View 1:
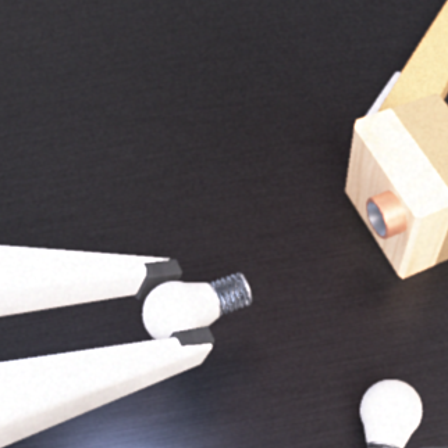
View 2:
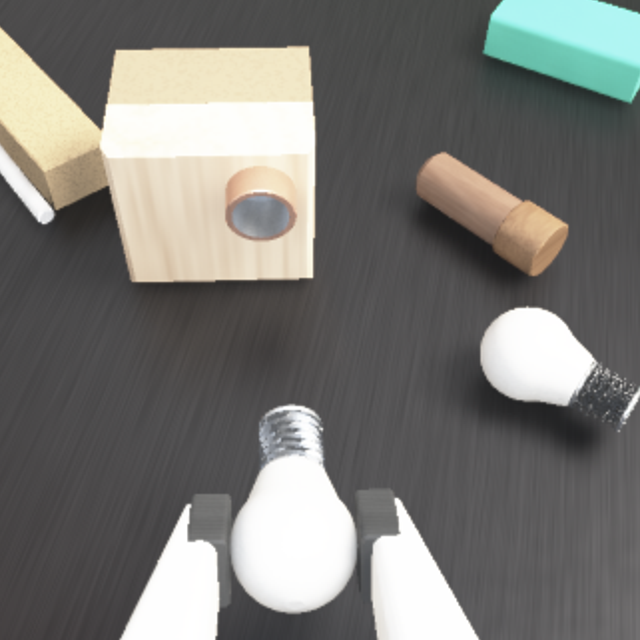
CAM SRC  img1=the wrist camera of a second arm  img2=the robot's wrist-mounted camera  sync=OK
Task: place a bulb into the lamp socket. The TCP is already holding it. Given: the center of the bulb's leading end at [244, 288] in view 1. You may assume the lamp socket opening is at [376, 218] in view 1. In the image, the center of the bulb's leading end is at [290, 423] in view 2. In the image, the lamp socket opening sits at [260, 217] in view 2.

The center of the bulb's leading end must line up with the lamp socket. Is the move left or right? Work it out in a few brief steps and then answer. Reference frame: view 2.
Leading end at [290, 423], lamp socket at [260, 217]
Gap along the axis ≈ 62.8 mm
Pushed straight in, it lands at [284, 217]
Its miss has a component of 23.4 px right
Scale that way ≈ 3.82 px/mm
Offset = 23.4 / 3.82 = 6.1 mm
So: left
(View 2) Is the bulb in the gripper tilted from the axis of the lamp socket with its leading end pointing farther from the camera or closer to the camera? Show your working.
If it were straight, the bulb would be seen about 58° from end-on
It's seen about 52° from end-on
Its tail end leans 58 - 52 = 6° closer to the camera, so its leading end points farther from the camera
So: farther
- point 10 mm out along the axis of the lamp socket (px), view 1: [355, 227]
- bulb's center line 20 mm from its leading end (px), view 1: [197, 305]
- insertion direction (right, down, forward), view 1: [0.89, -0.39, 0.23]
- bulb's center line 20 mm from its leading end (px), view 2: [292, 502]
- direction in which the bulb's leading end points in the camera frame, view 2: [-0.04, -0.72, 0.69]
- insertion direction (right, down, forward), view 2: [-0.04, -0.79, 0.61]
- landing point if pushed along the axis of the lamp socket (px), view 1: [383, 230]
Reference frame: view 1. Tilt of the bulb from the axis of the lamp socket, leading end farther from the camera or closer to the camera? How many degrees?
5 deg farther
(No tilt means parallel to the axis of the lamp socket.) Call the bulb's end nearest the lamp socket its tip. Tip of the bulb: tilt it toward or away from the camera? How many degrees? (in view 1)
Toward, 5°
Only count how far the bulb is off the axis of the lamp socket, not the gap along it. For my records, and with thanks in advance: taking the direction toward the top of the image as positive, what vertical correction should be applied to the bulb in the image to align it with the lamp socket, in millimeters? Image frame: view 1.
+5.6 mm
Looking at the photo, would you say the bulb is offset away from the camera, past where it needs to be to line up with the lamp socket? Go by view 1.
No
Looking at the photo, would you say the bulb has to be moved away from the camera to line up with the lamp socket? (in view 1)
Yes
